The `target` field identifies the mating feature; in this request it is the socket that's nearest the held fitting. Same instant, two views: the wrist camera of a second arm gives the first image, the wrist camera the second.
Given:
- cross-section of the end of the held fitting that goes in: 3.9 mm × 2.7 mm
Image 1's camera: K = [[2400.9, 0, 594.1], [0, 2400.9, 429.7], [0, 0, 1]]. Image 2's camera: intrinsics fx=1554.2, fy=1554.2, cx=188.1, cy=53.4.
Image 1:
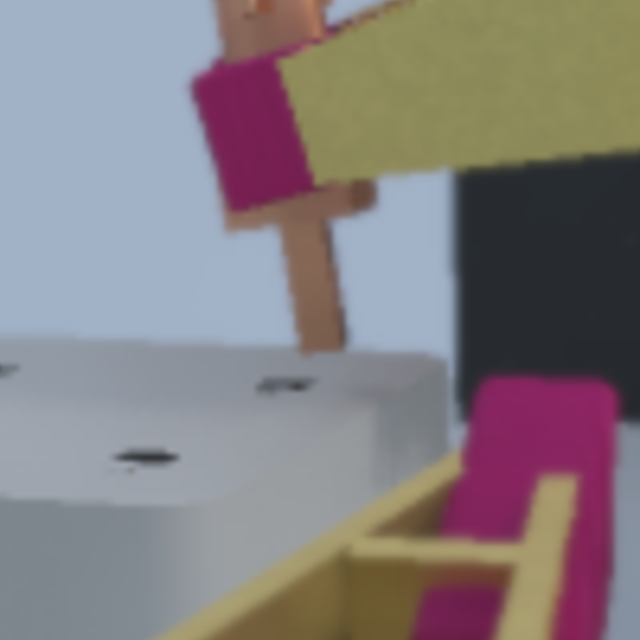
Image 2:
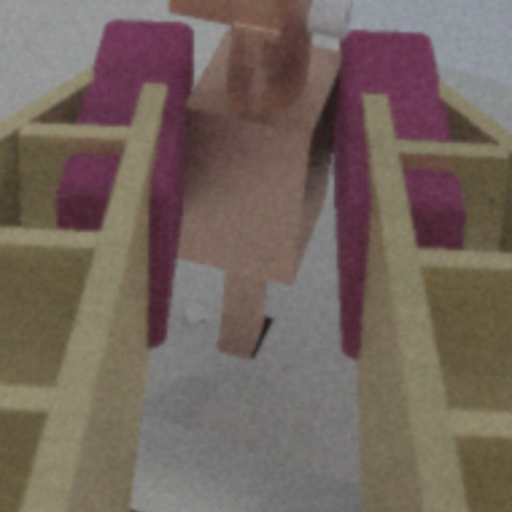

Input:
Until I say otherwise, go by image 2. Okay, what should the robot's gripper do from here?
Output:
Tilt the held fitting's rear end 3° left and 7° to the near side, pivoting on its bottom. Roll it 6° clockwise, as seen from its rear end. Move the held fitting 4 mm to the far side. Then push it straight in.

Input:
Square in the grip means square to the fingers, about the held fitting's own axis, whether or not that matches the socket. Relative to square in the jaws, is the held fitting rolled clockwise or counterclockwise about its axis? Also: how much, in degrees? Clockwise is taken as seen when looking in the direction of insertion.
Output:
13° clockwise
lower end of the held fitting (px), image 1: (325, 350)
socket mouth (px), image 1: (286, 384)
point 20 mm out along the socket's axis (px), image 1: (277, 158)
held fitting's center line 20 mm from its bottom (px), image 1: (288, 124)
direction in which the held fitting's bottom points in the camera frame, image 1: [0.14, 0.97, 0.19]
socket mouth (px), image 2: (245, 332)
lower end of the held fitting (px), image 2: (240, 340)
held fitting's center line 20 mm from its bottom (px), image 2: (261, 137)
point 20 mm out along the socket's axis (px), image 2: (252, 156)
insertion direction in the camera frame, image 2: [0.00, 0.77, 0.63]
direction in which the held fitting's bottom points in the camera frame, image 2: [-0.06, 0.84, 0.53]
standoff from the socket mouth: 3 mm
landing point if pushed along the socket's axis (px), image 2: (239, 365)
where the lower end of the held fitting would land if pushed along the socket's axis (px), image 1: (326, 384)

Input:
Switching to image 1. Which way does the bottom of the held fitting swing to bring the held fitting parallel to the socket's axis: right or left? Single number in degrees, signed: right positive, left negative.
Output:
-7

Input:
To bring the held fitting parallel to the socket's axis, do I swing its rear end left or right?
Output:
right
